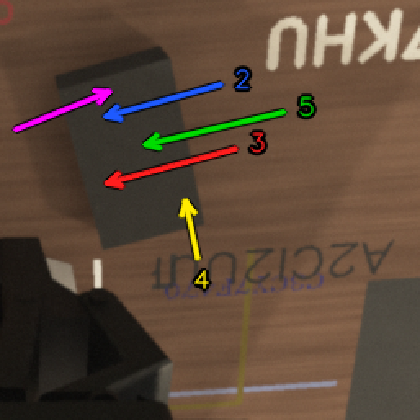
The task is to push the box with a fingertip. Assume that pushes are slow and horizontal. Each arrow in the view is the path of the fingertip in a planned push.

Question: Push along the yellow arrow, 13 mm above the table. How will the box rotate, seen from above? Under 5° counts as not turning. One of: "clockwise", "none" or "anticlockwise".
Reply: anticlockwise
